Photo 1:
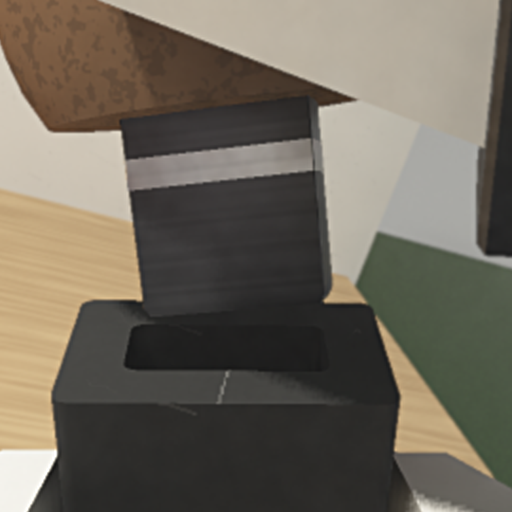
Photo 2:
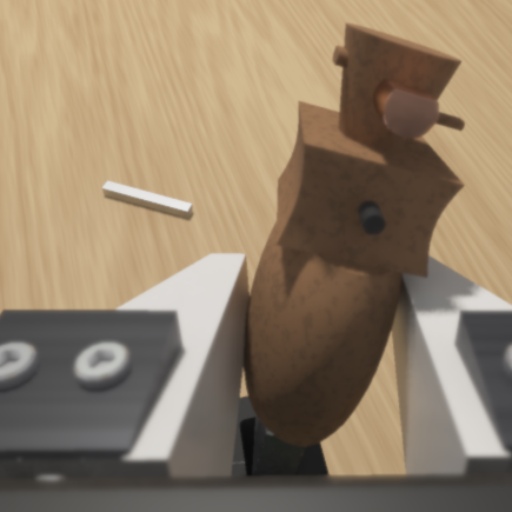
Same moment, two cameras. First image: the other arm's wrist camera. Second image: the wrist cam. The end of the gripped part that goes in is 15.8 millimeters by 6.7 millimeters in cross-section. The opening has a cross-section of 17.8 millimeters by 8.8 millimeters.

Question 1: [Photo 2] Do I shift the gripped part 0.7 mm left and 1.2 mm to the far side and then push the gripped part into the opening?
Not yet. Tilt the gripped part's back end 19° left and 8° to the near side, pivoting on its tip. Roll it 11° counterclockwise, as seen from its back end. Then make that move, and push it straight in.
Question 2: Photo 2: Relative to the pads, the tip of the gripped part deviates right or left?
left
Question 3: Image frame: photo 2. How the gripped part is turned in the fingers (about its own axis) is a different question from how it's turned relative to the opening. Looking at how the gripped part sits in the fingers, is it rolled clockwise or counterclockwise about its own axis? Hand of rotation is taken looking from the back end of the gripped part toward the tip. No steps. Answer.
counterclockwise
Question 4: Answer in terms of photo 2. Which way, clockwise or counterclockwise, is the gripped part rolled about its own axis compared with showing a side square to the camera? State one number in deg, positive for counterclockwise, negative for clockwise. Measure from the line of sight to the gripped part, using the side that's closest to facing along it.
13
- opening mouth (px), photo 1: (227, 346)
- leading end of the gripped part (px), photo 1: (241, 305)
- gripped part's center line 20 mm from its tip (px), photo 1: (215, 67)
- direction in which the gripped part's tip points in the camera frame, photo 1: [0.10, 0.97, 0.21]
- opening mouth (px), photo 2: (268, 455)
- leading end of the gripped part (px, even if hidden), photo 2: (271, 448)
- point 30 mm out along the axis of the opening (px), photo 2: (254, 338)
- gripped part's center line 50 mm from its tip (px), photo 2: (355, 190)
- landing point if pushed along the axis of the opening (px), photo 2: (273, 460)
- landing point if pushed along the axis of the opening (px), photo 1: (240, 343)
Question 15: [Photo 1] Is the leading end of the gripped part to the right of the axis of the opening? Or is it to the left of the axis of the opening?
right
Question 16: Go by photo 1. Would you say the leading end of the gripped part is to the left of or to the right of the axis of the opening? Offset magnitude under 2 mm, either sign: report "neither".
neither
